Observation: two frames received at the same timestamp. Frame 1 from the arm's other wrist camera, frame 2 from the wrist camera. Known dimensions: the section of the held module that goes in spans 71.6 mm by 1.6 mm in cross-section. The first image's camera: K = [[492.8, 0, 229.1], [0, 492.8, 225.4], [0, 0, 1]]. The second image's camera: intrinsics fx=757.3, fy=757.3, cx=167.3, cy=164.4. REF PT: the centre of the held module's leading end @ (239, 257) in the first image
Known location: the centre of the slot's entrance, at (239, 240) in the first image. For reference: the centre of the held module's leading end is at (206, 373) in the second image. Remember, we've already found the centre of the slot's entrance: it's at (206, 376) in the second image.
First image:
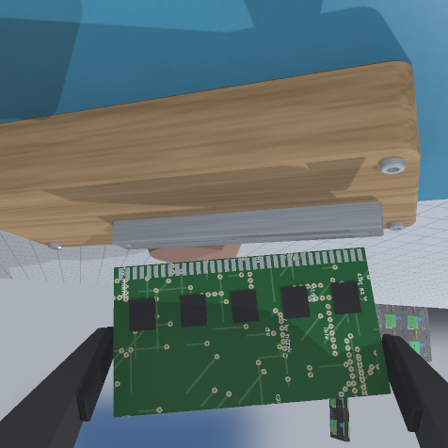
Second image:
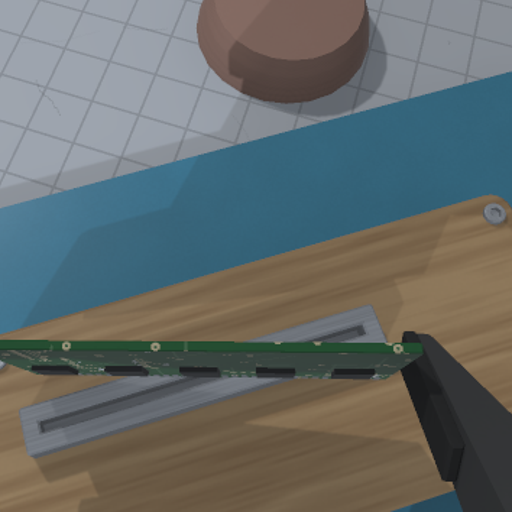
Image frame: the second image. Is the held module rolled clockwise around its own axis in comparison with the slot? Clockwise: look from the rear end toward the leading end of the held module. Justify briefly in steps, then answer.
Across its leading end, its midline runs from (44, 371) to (377, 375)
Matched to the slot, that would run from (48, 424) to (365, 321)
So it's rolled about 18° clockwise
So: Yes
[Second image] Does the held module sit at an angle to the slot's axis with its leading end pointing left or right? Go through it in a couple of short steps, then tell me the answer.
Leading end at (206, 373)
30 mm back along its center line: (193, 354)
If it were straight, that would be at (213, 340)
The difference has a component of 19.6 px left
At about 5.88 px/mm, that's 19.6 / 5.88 = 3.3 mm
Its rear end leans asin(3.3 / 30) = 6° that way, so its leading end points right
So: Right
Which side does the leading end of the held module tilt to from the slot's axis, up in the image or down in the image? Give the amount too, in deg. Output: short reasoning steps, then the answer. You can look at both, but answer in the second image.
Leading end at (206, 373)
30 mm back along its center line: (193, 354)
If it were straight, that would be at (213, 340)
The difference has a component of 13.8 px down in the image
At about 5.91 px/mm, that's 13.8 / 5.91 = 2.3 mm
Its rear end leans asin(2.3 / 30) = 4° that way, so its leading end points up in the image
So: Up, 4°
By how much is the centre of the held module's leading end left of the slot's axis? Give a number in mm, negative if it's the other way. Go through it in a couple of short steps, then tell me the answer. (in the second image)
Leading end at (206, 373), slot at (206, 376)
Gap along the axis ≈ 5.3 mm
Pushed straight in, it lands at (206, 377)
Its miss has a component of 0.5 px left
Scale that way ≈ 4.7 px/mm
Offset = 0.5 / 4.7 = 0.1 mm
So: +0.1
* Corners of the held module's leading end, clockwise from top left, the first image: (118, 266), (359, 247), (357, 249), (120, 268)
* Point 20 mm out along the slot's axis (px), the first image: (237, 309)
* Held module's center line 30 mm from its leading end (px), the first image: (249, 366)
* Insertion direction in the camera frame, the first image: [0.03, -0.96, 0.27]
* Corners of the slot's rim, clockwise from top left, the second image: (42, 420), (359, 324), (363, 334), (45, 431)
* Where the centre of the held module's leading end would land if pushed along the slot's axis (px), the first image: (239, 239)
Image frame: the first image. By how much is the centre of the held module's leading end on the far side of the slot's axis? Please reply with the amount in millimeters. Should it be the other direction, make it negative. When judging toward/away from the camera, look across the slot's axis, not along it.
-0.3
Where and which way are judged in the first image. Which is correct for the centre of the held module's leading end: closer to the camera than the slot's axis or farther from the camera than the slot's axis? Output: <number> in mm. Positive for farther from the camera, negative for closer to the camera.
-0.3
